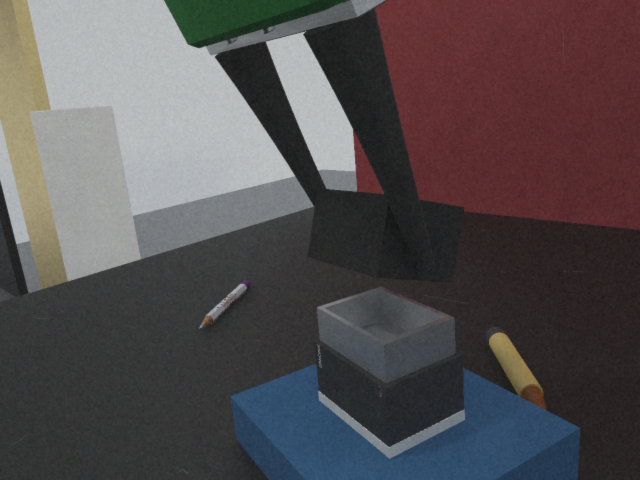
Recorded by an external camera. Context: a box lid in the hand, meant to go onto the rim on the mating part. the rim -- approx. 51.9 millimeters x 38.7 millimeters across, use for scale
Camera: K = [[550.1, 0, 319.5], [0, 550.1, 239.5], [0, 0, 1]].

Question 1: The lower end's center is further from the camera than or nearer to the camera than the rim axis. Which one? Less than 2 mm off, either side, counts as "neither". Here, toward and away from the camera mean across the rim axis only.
further

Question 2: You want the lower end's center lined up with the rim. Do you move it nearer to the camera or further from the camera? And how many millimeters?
18.0 mm nearer

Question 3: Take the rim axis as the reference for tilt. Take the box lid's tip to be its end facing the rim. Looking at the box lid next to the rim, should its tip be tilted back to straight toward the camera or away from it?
Its tip should be tilted back away from the camera.

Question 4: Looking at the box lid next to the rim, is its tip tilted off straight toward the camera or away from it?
Its tip is tilted off toward the camera.

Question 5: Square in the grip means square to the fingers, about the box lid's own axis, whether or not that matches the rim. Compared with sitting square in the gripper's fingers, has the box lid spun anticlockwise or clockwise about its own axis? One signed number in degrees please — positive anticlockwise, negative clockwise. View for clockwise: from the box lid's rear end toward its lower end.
-1

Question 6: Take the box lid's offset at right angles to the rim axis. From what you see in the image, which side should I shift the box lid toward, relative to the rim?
The right

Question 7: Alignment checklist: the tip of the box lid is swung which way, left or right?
left
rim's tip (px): (382, 312)
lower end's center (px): (376, 269)
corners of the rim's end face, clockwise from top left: (316, 307), (381, 286), (454, 317), (383, 345)
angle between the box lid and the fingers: 41 deg
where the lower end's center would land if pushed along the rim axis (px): (378, 297)
